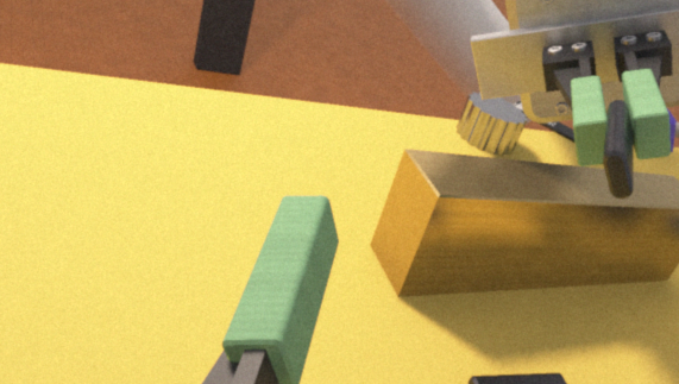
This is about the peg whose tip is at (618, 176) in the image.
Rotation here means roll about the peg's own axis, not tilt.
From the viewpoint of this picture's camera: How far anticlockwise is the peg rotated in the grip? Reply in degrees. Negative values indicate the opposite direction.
+7
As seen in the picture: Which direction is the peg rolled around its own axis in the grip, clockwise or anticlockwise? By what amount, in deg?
Anticlockwise, 7 degrees
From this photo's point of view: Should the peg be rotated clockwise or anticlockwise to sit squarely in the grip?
Clockwise
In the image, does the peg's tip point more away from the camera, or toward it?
Toward
